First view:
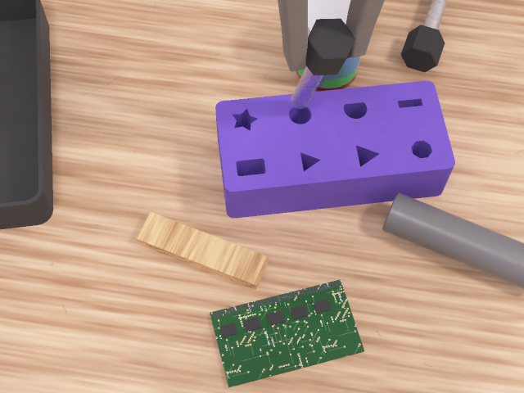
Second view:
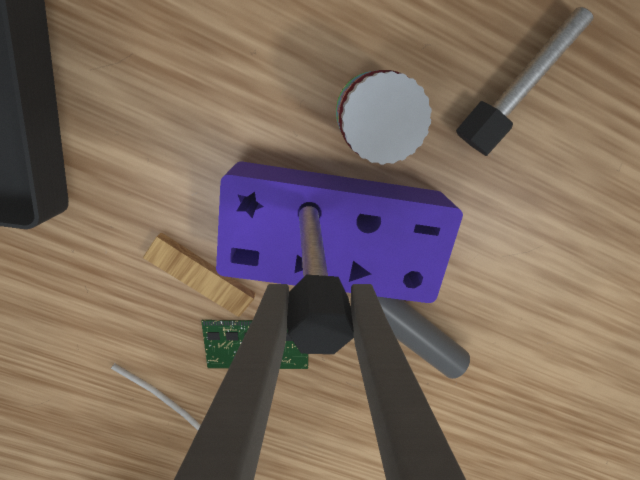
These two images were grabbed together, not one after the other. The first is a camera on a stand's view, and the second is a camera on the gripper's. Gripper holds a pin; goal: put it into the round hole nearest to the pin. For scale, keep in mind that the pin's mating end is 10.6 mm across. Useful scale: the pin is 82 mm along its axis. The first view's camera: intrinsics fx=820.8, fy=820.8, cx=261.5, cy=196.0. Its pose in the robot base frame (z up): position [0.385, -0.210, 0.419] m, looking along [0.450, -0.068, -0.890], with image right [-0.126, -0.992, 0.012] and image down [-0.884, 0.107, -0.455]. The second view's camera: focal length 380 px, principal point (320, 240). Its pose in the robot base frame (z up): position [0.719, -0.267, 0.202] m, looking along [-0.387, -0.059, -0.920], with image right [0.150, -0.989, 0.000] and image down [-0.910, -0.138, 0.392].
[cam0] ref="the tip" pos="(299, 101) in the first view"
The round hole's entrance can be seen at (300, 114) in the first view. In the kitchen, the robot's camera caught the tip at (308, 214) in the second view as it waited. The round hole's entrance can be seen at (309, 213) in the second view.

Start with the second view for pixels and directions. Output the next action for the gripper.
Tilt the pin's tail end 6.0 deg left and 12.4 deg closer to the camera, pivoting on its tip. Shift the pin 3 mm farther from the camera. Then guide it straight in.
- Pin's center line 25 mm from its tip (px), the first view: (308, 84)
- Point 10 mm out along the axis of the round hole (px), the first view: (301, 105)
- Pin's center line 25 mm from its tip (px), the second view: (311, 241)
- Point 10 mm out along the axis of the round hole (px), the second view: (308, 219)
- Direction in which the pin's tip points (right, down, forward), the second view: [-0.08, -0.58, 0.81]
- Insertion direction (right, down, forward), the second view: [0.00, -0.39, 0.92]
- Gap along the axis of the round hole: 10 mm
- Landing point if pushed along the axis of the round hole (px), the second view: (309, 208)
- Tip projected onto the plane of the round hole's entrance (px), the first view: (298, 110)
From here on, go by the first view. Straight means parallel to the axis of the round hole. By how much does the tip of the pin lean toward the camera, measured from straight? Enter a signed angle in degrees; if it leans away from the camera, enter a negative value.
-10.2°
